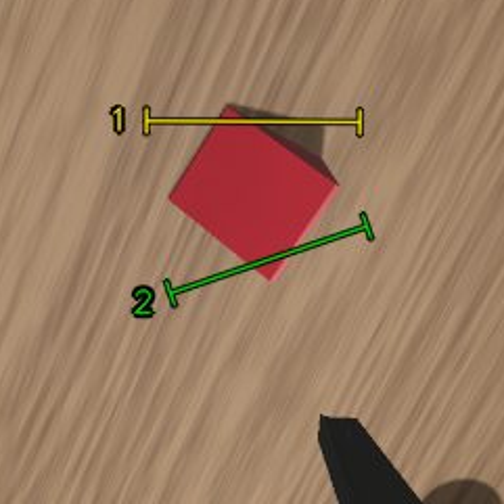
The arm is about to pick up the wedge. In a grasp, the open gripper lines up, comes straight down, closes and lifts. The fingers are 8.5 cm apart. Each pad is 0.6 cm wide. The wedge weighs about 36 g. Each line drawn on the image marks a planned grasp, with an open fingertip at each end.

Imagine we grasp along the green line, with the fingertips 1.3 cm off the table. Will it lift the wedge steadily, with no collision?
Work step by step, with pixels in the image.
Open fingertips: (170, 293) and (366, 226)
Way in: clear.
The fingers overlap it by 2.0 cm from their tips.
They only catch its edge, so the first finger pushes it aside.
Answer: No
